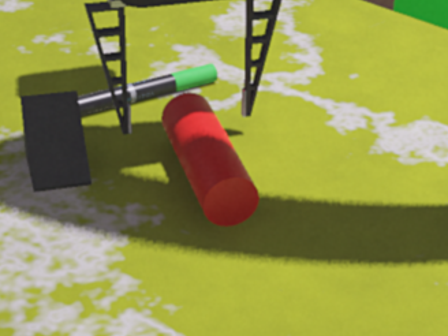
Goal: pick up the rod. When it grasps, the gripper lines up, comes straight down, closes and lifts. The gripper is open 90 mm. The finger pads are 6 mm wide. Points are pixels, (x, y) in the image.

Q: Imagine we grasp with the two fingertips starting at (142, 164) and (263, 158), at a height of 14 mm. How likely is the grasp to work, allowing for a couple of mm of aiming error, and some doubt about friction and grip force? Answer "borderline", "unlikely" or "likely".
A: likely
